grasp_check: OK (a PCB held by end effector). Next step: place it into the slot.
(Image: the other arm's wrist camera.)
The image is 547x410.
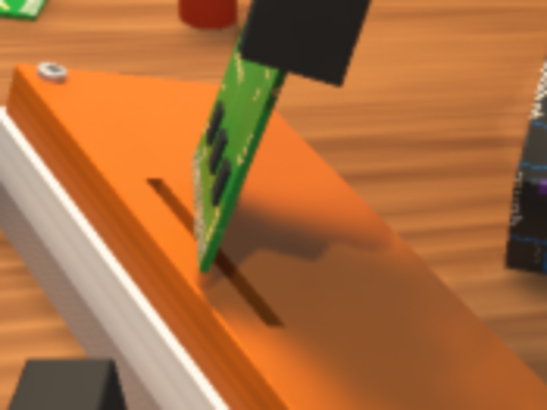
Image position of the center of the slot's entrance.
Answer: (211, 248)
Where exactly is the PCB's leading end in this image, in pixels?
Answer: (198, 213)
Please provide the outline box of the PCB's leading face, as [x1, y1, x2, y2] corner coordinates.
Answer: [191, 162, 207, 273]
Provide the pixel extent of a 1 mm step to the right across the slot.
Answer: 5.8
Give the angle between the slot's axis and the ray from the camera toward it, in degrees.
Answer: 64.3 degrees
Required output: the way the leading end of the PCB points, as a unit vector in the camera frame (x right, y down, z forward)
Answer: [-0.42, 0.83, 0.38]
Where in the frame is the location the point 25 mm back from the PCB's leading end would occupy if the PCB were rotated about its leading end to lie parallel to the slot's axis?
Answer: (235, 86)
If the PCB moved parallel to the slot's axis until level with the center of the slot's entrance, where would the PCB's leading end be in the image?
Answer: (193, 230)
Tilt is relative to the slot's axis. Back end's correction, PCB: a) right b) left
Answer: b
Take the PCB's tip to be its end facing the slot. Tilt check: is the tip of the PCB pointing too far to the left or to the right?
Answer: left
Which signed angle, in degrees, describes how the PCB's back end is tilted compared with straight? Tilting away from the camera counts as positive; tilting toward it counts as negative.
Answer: +3.3°
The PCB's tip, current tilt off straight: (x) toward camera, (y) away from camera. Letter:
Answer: x
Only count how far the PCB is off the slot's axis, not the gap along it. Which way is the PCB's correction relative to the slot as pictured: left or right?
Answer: Right
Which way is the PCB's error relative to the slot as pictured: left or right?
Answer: Left
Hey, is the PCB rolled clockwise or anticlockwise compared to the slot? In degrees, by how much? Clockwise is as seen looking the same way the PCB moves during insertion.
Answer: Clockwise, 24.4 degrees
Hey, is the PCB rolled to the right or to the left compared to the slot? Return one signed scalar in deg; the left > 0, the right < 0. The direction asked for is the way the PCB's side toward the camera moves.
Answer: 24.4
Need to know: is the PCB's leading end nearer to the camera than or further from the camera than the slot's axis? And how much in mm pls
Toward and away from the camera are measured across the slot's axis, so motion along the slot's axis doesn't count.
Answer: Further, 4.9 mm
